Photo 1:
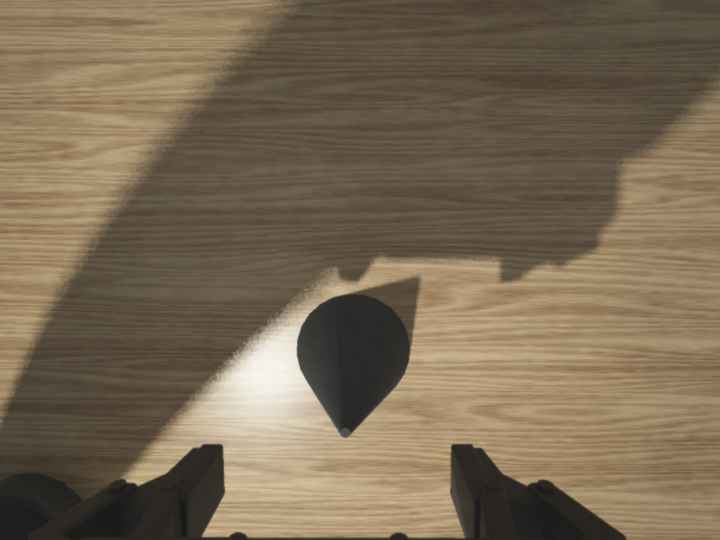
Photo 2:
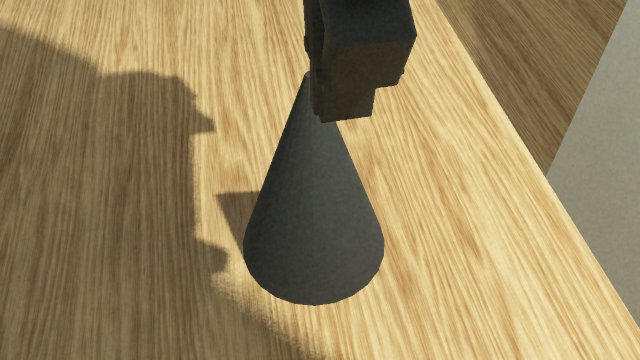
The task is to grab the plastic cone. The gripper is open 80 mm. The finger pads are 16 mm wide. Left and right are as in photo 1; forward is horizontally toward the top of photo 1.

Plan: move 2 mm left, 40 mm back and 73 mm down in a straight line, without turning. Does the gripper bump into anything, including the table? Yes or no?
No
